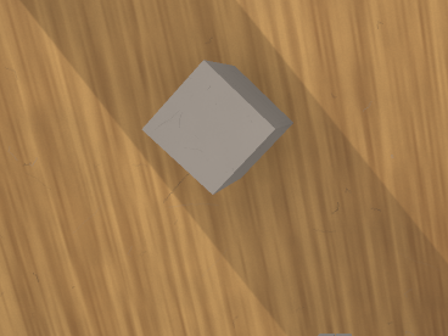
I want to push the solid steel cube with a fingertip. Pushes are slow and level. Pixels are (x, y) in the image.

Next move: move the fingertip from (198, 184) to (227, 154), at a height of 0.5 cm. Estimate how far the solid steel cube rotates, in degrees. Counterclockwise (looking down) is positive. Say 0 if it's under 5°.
24
